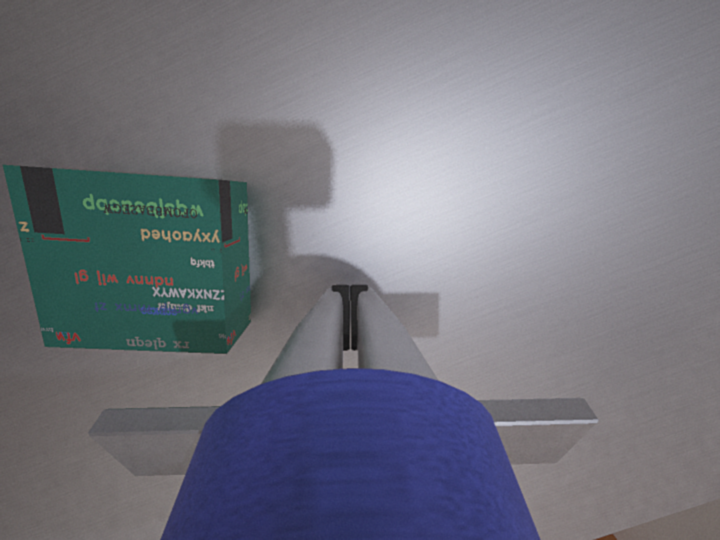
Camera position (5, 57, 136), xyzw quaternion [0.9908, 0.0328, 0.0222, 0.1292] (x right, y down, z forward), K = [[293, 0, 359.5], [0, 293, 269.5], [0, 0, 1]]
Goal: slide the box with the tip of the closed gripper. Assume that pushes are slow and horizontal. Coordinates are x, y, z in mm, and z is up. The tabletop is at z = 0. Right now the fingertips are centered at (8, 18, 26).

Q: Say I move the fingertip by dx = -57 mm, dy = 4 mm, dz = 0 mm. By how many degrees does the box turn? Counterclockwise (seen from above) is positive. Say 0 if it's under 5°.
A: 0

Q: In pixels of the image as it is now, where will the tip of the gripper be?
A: (202, 274)

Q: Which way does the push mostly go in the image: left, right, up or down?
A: left
